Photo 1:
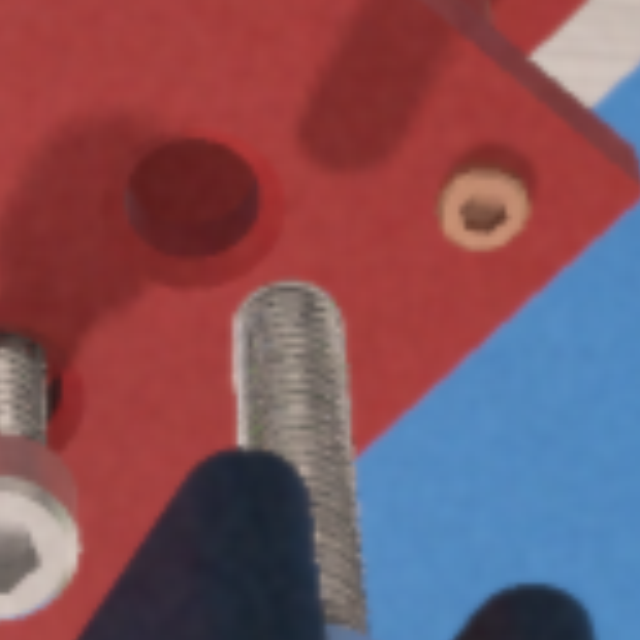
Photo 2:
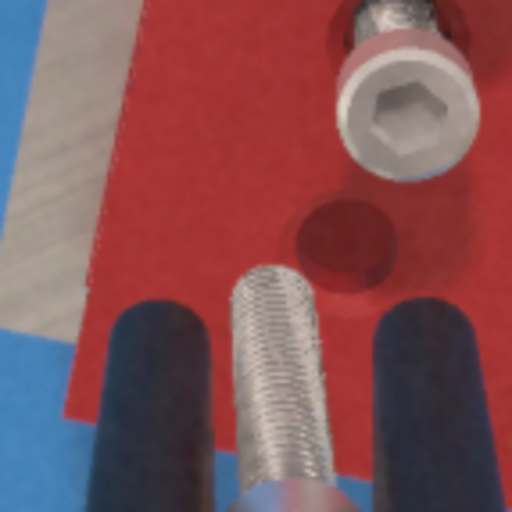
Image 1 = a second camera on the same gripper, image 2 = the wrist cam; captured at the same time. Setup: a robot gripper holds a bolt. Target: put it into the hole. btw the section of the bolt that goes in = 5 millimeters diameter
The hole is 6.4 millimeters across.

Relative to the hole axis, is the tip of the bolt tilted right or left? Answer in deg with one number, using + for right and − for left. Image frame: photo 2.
-2

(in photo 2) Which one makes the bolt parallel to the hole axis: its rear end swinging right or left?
left

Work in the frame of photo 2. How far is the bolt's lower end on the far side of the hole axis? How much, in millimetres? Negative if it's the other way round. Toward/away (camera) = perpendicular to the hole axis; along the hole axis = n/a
0.0

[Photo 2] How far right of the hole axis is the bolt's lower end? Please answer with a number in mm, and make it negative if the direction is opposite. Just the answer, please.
-4.6

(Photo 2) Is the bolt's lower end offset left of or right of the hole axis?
left

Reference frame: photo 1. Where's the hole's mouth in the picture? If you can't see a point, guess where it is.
(193, 210)

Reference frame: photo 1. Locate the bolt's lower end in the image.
(288, 324)

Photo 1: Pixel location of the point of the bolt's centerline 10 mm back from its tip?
(295, 435)

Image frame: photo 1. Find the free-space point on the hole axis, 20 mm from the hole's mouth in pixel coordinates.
(209, 432)

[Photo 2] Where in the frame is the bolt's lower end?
(272, 301)

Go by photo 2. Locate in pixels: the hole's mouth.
(347, 253)

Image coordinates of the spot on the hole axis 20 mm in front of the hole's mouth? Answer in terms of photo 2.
(356, 391)

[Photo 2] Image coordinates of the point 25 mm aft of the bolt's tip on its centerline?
(288, 495)

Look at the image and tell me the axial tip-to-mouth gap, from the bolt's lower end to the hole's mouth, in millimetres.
7.1 mm

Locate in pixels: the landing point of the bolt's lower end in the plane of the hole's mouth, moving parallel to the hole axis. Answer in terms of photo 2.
(272, 256)

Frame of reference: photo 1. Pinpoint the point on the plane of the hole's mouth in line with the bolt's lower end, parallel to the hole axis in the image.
(280, 250)
